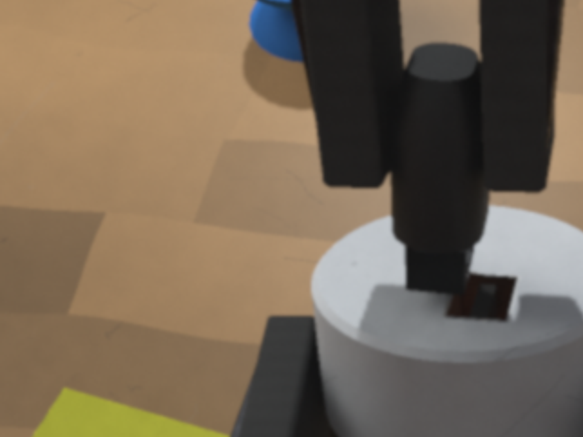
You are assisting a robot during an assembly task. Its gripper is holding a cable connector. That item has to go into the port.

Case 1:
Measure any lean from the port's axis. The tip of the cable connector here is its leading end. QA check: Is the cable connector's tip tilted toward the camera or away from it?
The tip is tilted 4° away from the camera.

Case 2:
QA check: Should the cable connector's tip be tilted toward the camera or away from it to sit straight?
The tip should be tilted 4° toward the camera.

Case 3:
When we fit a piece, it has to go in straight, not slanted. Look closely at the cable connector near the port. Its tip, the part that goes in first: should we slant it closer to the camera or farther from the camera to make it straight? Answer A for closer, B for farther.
A

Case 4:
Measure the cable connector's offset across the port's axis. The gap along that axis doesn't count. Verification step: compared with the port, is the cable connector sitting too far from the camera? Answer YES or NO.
YES

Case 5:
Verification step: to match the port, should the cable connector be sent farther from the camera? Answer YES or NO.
NO

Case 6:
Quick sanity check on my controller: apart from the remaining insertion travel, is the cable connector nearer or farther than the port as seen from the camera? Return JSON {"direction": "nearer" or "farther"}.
{"direction": "farther"}

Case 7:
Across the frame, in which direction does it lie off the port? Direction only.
left

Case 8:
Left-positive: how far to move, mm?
-5.5 mm

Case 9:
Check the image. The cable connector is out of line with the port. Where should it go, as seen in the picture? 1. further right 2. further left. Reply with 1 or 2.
1

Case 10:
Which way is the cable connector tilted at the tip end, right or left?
Left

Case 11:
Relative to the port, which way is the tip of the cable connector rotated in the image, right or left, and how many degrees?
Left, 2 degrees

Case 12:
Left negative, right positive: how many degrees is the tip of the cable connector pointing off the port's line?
-2°
